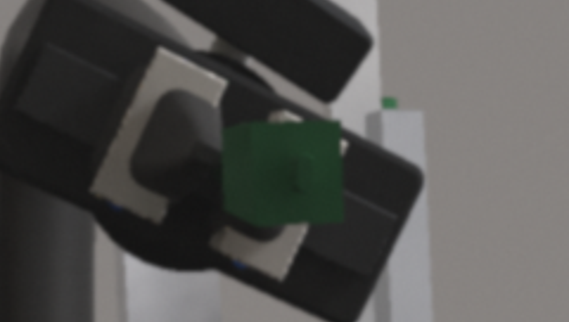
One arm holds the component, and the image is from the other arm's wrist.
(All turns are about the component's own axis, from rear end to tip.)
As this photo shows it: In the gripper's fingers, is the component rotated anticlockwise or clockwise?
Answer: Anticlockwise

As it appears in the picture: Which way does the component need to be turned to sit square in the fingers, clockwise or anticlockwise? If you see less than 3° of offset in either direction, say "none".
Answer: Clockwise

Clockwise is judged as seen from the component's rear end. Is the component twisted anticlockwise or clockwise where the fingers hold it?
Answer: Clockwise
